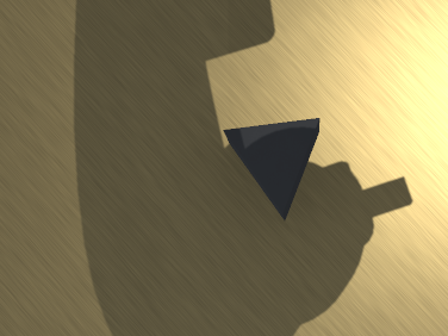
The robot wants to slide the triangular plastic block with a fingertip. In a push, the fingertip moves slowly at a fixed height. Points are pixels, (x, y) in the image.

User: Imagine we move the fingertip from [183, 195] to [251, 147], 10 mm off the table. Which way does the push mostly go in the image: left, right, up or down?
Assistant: right

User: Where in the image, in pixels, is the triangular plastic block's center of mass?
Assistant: [276, 159]

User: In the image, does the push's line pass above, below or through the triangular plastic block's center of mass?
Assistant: Above it

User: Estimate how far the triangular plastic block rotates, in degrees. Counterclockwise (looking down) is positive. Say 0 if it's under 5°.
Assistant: -41
